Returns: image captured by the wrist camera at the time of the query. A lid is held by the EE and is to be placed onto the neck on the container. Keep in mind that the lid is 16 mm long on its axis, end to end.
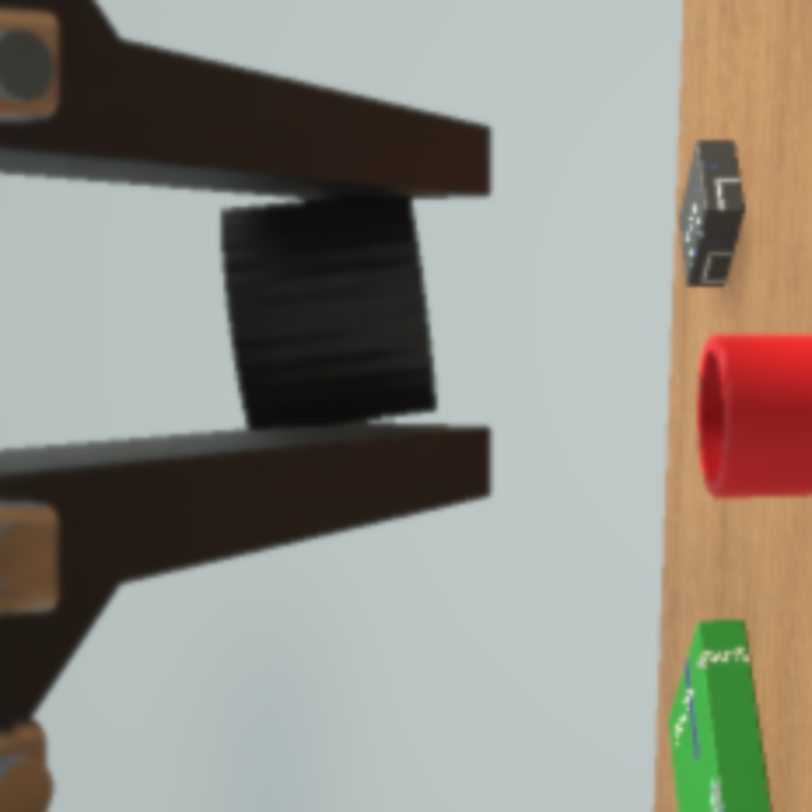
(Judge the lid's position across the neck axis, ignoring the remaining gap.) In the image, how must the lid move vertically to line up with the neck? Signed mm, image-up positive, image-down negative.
-11.1 mm

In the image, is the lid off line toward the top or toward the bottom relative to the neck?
Toward the top

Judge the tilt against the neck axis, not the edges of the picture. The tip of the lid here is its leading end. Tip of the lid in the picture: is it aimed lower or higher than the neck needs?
higher
